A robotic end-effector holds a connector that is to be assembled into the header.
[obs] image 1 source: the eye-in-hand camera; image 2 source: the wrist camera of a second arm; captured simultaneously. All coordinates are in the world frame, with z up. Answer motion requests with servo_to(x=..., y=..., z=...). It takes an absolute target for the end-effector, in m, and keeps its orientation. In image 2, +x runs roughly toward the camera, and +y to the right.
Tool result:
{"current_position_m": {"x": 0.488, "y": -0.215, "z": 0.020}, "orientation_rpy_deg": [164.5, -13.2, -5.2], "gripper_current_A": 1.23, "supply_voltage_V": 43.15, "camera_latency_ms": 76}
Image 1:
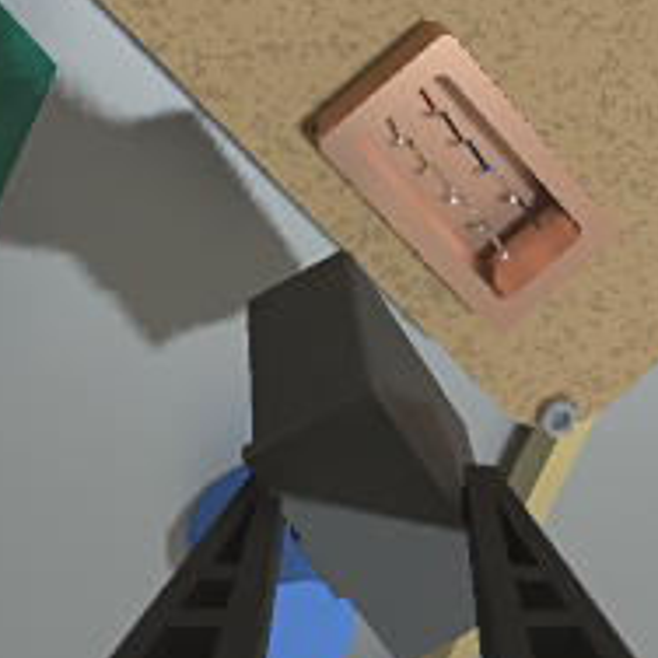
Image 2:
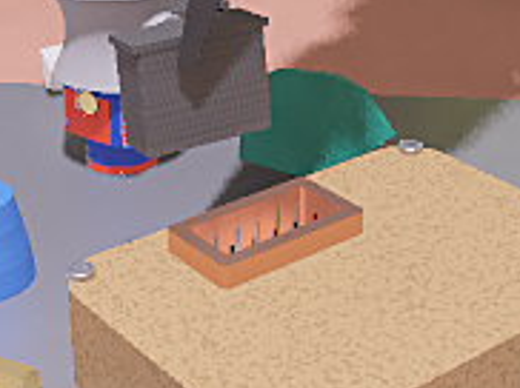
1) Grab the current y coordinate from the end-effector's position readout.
-0.215
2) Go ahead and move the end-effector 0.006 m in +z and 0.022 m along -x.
servo_to(x=0.466, y=-0.215, z=0.026)
